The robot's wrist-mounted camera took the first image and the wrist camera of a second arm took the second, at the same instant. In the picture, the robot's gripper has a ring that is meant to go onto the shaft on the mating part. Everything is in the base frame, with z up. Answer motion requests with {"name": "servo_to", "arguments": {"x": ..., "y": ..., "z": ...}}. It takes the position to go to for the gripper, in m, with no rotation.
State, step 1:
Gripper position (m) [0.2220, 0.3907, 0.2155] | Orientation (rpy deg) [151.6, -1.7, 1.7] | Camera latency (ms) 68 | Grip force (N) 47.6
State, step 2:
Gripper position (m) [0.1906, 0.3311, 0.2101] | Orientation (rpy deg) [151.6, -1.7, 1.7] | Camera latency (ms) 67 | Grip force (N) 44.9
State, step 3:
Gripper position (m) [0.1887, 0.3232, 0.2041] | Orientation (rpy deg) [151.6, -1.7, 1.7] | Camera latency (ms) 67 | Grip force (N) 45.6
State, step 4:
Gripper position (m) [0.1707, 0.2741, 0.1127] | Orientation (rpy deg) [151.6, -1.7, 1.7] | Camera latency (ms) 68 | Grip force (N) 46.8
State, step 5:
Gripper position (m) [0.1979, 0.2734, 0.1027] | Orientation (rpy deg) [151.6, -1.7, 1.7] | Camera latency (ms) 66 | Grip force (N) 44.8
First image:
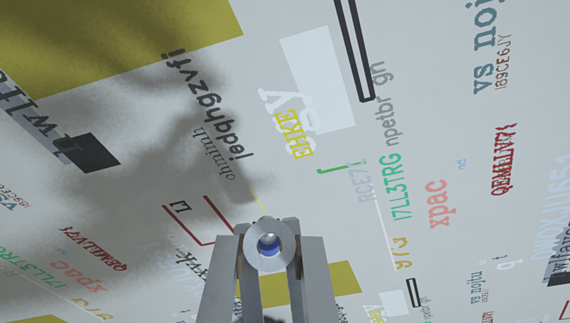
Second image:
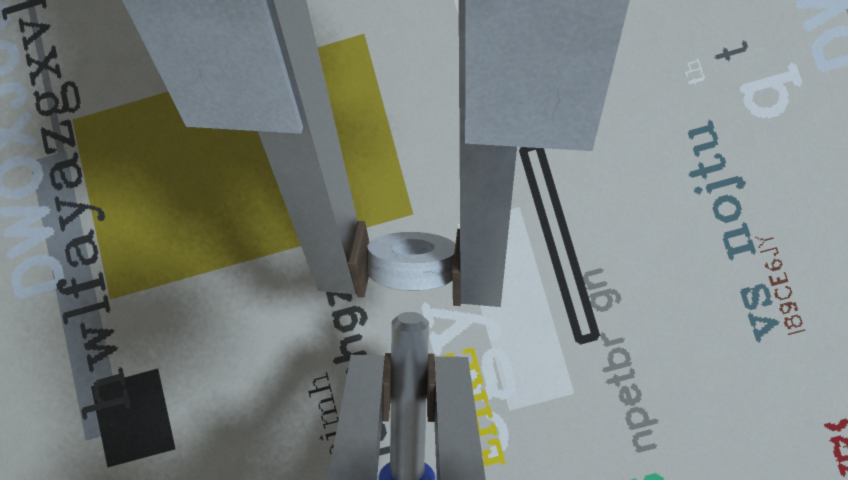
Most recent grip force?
44.8 N
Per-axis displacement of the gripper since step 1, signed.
[-0.0241, -0.1173, -0.1128]
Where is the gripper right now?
[0.1979, 0.2734, 0.1027]
